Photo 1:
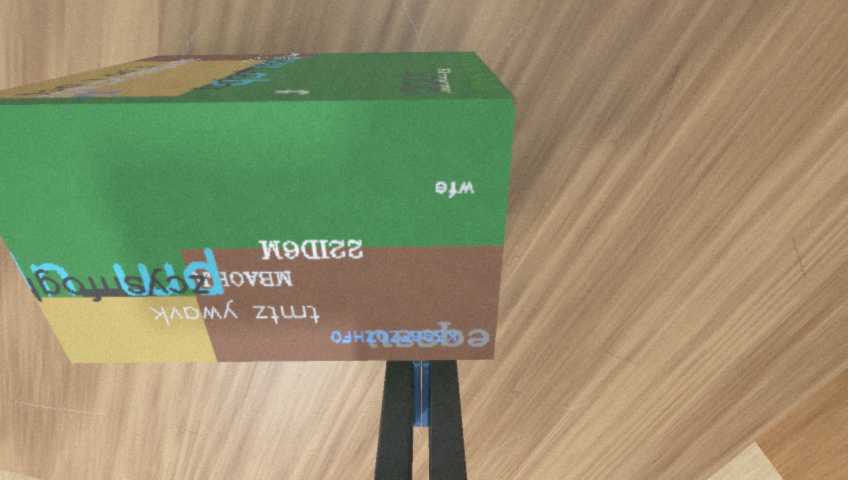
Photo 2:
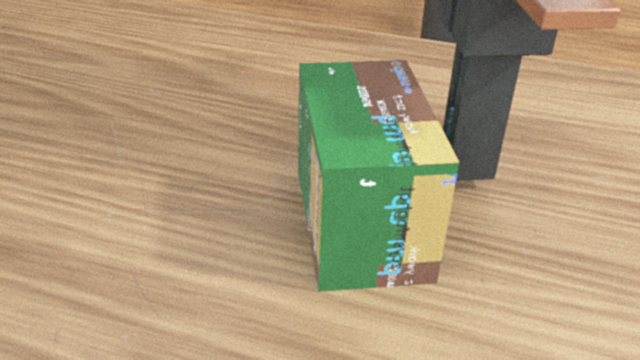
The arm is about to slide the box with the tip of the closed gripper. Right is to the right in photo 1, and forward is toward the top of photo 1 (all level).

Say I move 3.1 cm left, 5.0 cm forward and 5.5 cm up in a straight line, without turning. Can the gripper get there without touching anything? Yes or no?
No
